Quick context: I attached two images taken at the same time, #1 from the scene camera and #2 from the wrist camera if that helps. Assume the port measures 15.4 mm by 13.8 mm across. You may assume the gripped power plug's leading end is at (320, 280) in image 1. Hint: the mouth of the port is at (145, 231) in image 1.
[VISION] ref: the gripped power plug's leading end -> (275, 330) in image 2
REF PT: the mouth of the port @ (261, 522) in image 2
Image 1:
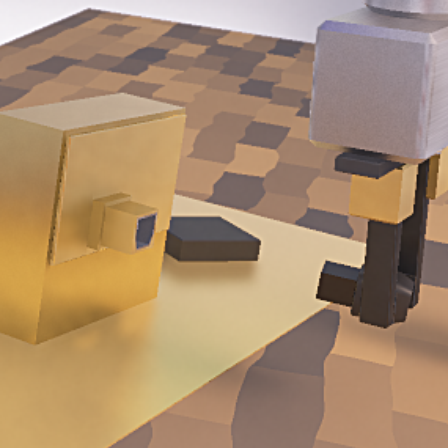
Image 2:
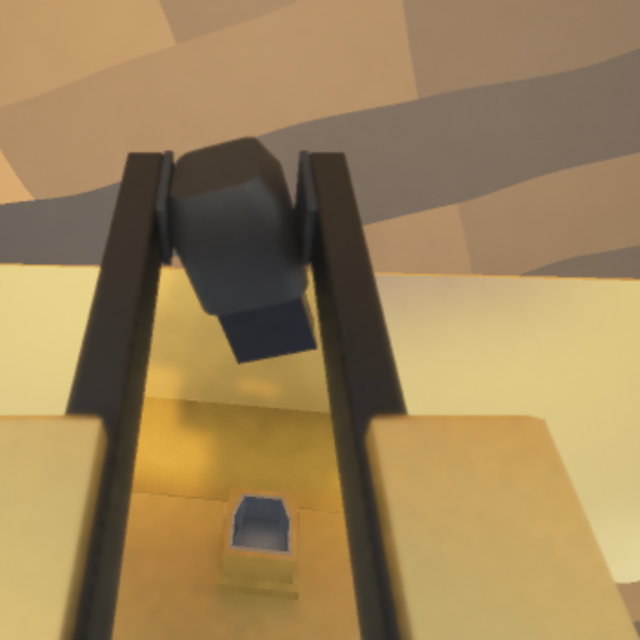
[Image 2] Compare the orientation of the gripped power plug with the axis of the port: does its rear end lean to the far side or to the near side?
Far side
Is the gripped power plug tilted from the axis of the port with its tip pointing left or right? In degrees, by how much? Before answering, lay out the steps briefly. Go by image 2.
Tip at (275, 330)
30 mm back along its center line: (229, 203)
If it were straight, that would be at (285, 204)
The difference has a component of 56.6 px left
At about 6.39 px/mm, that's 56.6 / 6.39 = 8.9 mm
Its rear end leans asin(8.9 / 30) = 17° that way, so its tip points right
So: Right, 17°
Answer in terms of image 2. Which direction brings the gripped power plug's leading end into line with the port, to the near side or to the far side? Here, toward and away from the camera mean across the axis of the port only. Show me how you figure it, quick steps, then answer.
Image 2: tip at (275, 330), port at (261, 522)
Image 1: tip at (320, 280), port at (145, 231)
Let g be the gap along the axis, d the offset away from image 2's camera, and s the offset to the right in image 2
s ≈ 0.0 mm
In image 2 it looks 31.8 mm out along the axis: 0.39 g + 0.92 d = 31.8
In image 1 it looks 75.5 mm out along the axis: 0.89 g + 0.13 d - 0.44 s = 75.5
Solving: g = 85.0 mm, d = -1.5 mm
So: Far side
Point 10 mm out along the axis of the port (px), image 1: (164, 237)
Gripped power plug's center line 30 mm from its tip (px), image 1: (392, 297)
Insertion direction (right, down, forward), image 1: [-0.82, -0.24, 0.53]
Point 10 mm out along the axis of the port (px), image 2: (262, 506)
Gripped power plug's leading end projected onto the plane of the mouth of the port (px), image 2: (261, 528)
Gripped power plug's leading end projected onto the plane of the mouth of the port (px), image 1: (145, 228)
